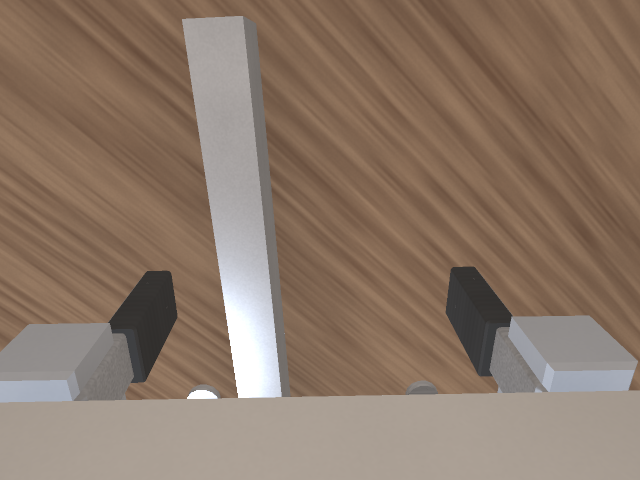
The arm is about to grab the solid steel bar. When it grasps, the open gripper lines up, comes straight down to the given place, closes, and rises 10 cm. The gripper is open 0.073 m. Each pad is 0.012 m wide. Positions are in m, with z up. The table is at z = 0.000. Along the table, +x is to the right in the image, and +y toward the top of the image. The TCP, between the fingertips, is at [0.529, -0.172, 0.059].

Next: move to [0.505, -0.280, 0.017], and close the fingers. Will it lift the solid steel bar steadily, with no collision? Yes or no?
No

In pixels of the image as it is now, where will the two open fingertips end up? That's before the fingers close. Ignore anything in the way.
[175, 461] and [340, 458]

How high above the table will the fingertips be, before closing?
0.017 m
